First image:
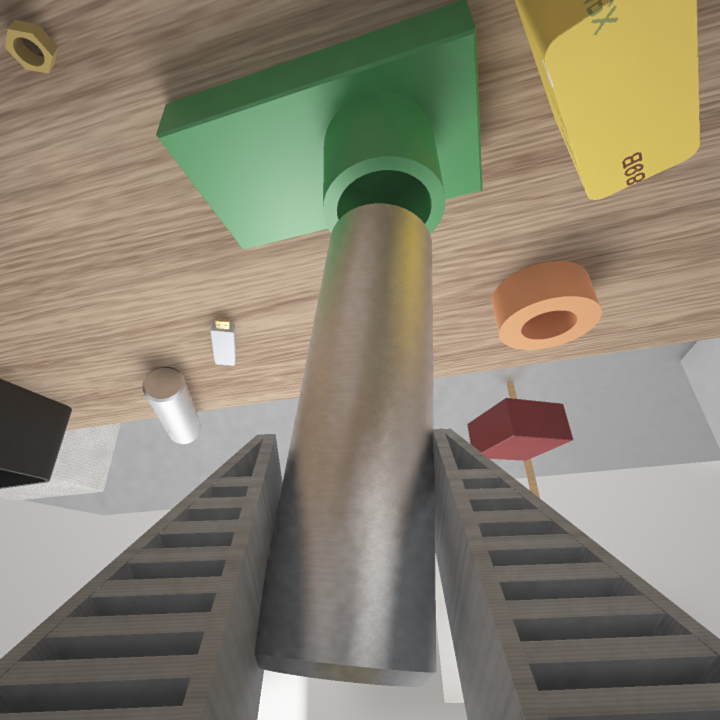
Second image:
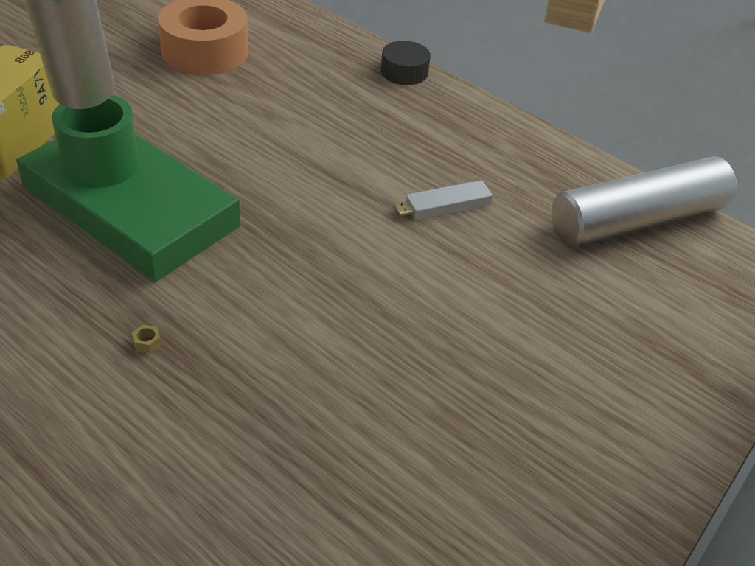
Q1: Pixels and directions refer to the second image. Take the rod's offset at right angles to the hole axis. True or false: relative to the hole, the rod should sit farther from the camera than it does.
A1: True

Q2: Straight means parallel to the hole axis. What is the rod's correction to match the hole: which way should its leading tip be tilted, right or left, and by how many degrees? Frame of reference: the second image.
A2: Left, 3 degrees

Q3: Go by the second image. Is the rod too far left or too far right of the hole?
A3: left

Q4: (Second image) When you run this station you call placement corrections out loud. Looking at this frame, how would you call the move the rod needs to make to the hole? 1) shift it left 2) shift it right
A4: 2

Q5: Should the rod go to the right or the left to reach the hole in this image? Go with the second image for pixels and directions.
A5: The right

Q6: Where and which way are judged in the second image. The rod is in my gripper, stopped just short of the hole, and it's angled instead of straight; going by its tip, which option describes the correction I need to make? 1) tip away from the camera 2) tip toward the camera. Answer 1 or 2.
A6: 2

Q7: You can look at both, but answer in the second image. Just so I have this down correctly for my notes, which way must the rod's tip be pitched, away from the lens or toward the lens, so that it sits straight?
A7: Toward
